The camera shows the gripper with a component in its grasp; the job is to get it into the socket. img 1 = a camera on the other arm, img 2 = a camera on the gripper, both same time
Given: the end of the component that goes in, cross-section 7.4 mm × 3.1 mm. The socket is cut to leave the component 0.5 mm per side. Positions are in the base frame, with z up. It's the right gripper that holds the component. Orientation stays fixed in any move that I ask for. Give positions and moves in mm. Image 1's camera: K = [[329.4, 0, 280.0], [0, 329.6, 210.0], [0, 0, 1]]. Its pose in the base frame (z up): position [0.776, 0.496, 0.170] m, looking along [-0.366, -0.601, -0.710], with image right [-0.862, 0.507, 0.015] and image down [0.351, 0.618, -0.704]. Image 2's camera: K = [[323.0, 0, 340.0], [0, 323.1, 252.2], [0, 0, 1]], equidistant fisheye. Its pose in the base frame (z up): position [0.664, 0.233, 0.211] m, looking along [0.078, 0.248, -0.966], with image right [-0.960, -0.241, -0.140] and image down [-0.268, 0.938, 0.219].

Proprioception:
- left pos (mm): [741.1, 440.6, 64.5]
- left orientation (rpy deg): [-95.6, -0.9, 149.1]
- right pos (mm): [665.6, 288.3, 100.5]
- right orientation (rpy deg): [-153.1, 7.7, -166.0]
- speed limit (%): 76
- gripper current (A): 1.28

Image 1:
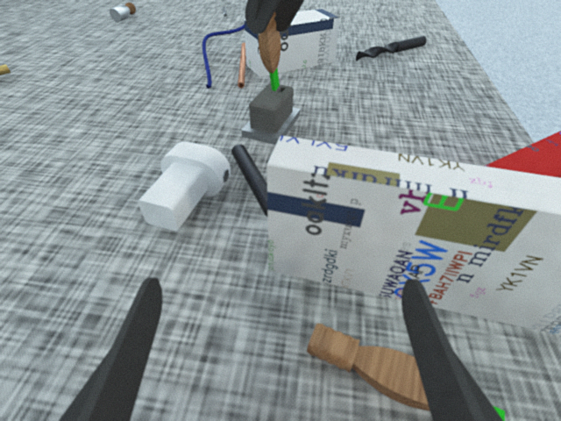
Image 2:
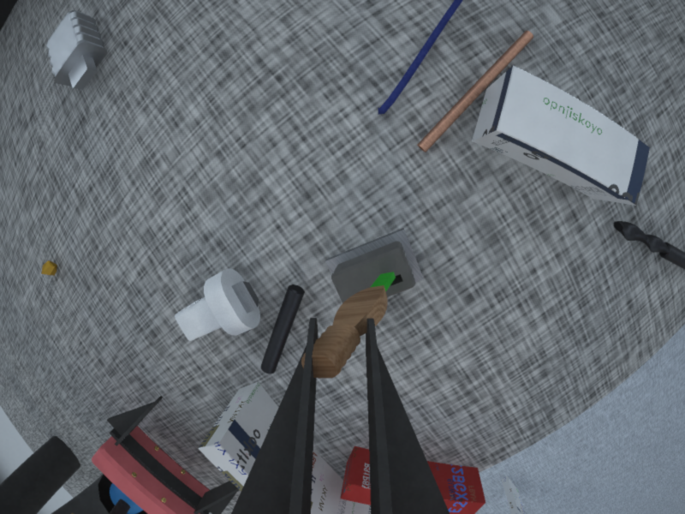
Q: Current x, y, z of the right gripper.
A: [665.6, 288.3, 100.5]
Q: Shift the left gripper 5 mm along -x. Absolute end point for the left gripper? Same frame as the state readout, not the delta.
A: [736.1, 440.6, 64.5]
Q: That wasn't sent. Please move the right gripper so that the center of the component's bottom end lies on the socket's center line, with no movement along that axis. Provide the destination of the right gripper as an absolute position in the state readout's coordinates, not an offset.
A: [661.6, 290.5, 100.5]
